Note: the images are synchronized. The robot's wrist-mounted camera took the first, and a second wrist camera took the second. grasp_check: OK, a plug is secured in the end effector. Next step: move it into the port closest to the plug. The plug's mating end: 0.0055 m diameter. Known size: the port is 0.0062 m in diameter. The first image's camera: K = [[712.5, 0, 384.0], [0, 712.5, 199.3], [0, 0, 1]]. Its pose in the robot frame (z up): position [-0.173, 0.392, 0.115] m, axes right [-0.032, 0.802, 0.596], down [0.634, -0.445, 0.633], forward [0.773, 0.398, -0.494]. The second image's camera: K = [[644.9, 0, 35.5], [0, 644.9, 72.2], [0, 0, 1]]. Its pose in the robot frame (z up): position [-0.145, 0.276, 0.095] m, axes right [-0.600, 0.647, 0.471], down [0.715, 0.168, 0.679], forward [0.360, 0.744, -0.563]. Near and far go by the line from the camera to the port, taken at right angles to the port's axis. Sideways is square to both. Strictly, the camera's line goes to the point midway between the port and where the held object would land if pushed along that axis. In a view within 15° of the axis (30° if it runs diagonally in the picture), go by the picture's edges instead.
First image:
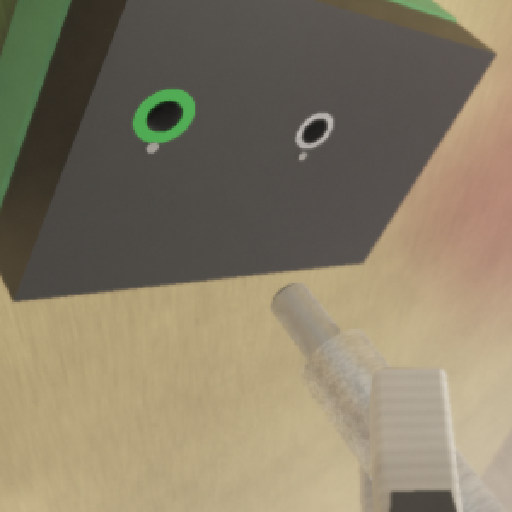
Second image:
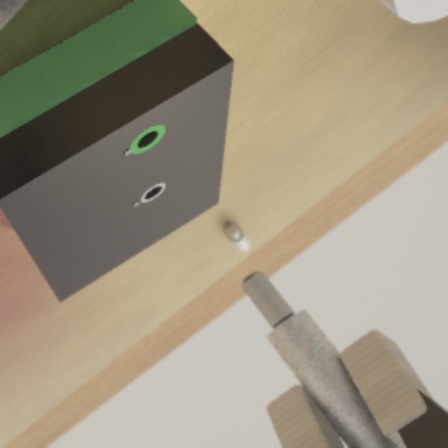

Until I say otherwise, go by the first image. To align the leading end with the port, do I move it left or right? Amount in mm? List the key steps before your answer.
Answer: Leading end at (285, 294), port at (164, 116)
Gap along the axis ≈ 39.3 mm
Pushed straight in, it lands at (154, 120)
Its miss has a component of 10.9 px left
Scale that way ≈ 6.42 px/mm
Offset = 10.9 / 6.42 = 1.7 mm
Answer: 1.7 mm right
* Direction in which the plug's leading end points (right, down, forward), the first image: [-0.60, -0.63, 0.49]
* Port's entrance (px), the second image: (147, 139)
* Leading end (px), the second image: (249, 276)
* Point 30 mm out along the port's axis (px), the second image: (225, 239)
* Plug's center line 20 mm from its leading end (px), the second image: (318, 365)
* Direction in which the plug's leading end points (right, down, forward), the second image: [-0.47, -0.68, 0.56]
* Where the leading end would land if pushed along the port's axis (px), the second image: (144, 138)
